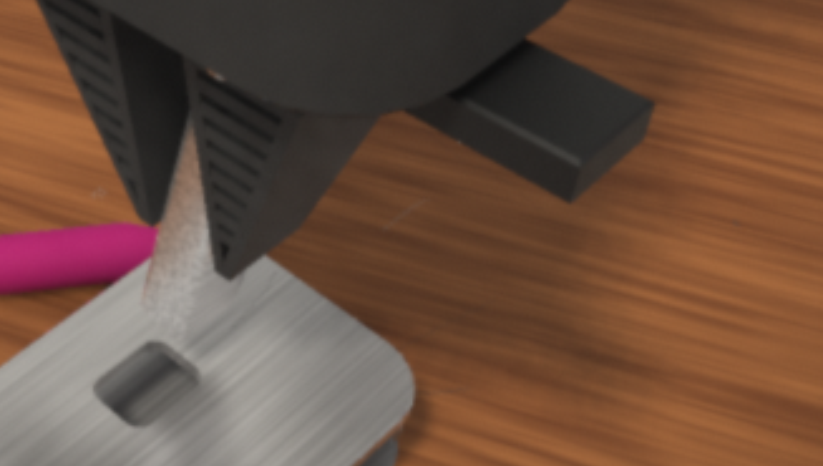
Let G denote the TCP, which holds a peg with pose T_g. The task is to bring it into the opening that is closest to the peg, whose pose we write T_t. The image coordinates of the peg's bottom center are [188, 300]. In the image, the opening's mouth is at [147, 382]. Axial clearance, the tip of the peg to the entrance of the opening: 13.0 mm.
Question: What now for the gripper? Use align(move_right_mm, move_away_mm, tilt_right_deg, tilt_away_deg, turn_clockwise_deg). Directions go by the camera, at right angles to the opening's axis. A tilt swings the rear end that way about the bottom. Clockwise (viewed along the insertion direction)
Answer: align(-5.4, -7.1, -7, 3, -1)
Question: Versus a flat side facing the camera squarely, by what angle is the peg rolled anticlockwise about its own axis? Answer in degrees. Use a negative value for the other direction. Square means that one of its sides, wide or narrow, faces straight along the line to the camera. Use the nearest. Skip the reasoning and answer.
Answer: -31
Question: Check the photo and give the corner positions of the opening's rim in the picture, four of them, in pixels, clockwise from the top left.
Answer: [85, 388], [155, 334], [208, 377], [139, 433]
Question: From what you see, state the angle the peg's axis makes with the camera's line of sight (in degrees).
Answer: 38°
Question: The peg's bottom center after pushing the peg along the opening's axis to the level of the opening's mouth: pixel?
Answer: [183, 351]
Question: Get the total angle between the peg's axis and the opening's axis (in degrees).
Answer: 8°
